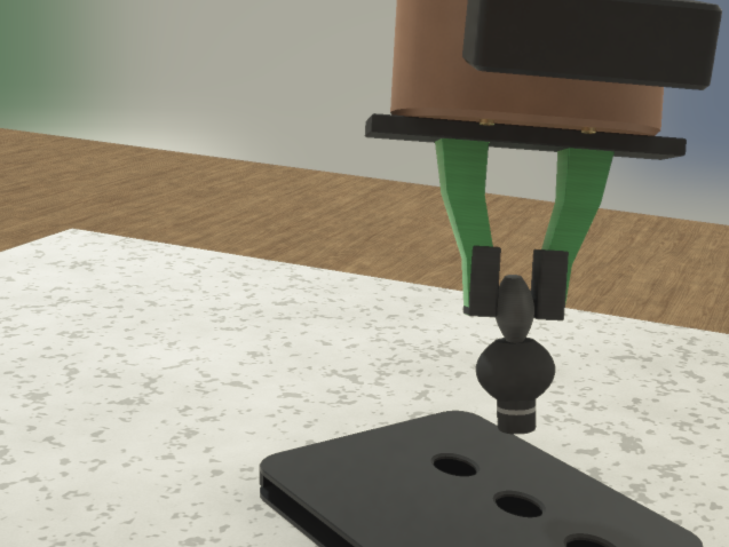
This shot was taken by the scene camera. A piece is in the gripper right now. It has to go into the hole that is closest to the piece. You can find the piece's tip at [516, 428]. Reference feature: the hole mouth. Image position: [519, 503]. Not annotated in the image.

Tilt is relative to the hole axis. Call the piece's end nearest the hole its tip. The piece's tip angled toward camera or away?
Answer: toward
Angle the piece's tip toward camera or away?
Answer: away
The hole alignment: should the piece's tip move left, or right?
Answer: right
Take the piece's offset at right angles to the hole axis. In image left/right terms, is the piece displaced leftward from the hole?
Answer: Yes
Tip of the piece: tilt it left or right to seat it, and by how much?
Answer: Left by 6.1°
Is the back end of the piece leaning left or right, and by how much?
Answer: Left, 6.1°
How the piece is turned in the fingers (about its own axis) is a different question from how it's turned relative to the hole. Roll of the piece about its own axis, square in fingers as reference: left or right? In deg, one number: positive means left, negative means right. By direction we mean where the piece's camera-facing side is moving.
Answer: 5.5
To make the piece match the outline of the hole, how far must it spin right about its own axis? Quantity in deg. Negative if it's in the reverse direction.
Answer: 34.3
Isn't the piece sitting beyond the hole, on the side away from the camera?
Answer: No
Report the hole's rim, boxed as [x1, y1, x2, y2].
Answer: [495, 491, 543, 516]
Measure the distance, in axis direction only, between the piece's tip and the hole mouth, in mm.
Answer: 29.8
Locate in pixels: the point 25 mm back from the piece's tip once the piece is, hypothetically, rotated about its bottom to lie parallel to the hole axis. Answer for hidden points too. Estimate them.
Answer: [522, 361]
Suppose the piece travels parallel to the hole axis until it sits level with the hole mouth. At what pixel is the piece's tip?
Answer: [510, 505]
